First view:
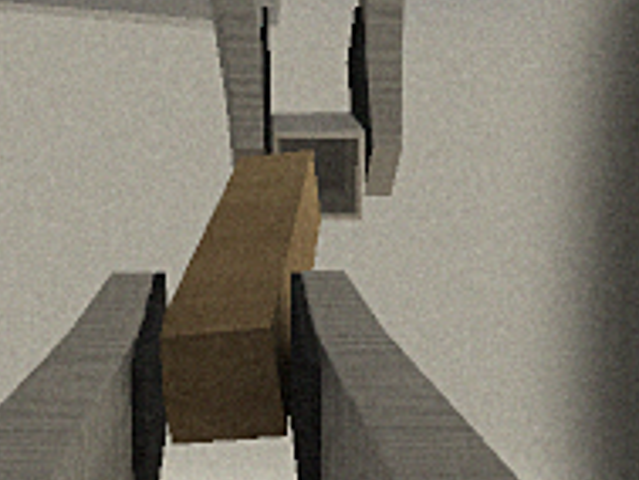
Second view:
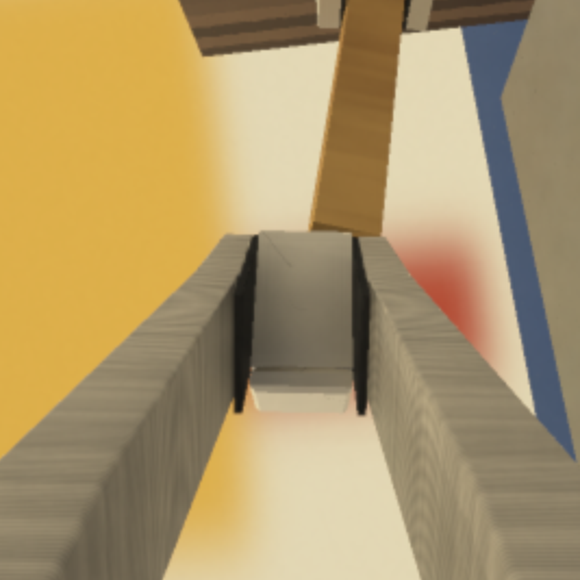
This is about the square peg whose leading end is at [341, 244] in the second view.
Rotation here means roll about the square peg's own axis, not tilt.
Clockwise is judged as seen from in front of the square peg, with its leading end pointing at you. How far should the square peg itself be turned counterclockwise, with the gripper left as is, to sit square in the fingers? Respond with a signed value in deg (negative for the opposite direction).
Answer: +8

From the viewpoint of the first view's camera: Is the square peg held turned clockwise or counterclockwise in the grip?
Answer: counterclockwise

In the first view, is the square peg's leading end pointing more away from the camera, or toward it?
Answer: away
